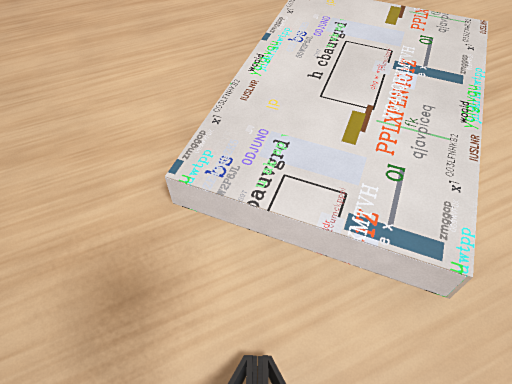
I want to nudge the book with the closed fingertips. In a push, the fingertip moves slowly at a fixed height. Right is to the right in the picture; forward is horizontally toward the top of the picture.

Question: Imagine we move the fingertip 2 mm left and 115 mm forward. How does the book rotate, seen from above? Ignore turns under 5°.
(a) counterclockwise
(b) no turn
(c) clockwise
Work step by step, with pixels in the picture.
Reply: The push goes from (257, 362) to (253, 154).
In the picture, it goes mostly up.
The center of mass is at (353, 99). Projected to the push's height, it's at (351, 106).
The push's line passes left of the center of mass.
Pushing up, left of the center of mass, turns it clockwise.
Answer: c

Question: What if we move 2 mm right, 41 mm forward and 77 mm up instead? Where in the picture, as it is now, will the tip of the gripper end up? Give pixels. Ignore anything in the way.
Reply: (265, 163)

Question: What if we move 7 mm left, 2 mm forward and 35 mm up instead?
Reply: (237, 332)

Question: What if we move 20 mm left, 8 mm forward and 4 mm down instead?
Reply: (210, 344)

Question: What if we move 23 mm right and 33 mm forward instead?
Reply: (307, 285)
